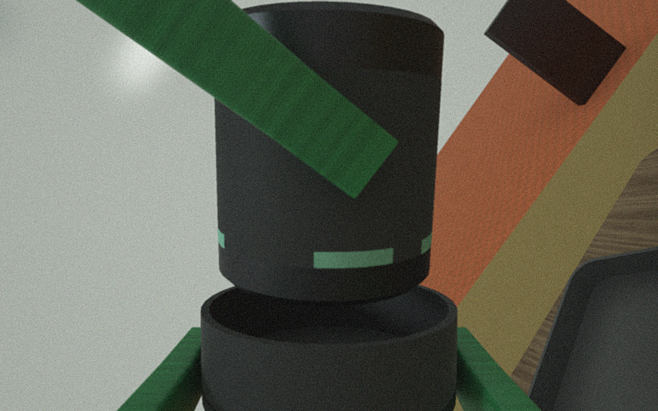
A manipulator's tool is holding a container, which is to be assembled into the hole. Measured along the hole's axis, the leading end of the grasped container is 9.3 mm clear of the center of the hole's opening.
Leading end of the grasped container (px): [324, 267]
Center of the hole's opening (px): [329, 300]
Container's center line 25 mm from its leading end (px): [326, 177]
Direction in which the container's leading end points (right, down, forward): [-0.02, 0.98, 0.18]
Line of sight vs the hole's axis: 74°
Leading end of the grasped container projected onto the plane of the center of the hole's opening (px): [324, 301]
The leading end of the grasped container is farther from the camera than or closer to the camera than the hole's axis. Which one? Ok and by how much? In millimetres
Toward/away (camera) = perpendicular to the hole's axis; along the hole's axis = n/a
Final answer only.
0 mm
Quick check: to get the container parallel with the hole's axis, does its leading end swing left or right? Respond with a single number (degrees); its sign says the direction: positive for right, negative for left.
1
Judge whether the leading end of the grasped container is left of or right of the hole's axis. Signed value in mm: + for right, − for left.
-1
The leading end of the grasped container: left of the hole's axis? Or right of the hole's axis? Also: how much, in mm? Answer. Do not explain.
1 mm left
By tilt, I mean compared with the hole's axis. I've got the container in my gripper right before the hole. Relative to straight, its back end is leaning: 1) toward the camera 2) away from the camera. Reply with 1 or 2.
1
